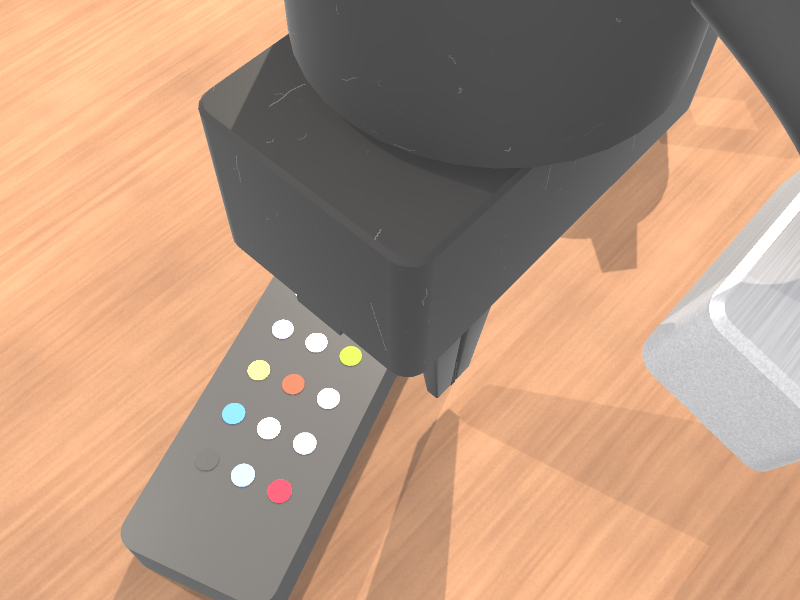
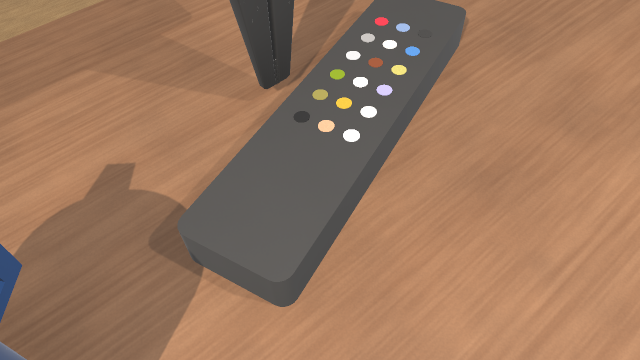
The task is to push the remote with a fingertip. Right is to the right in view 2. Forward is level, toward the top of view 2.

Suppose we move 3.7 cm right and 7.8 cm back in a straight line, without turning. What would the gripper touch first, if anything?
The remote
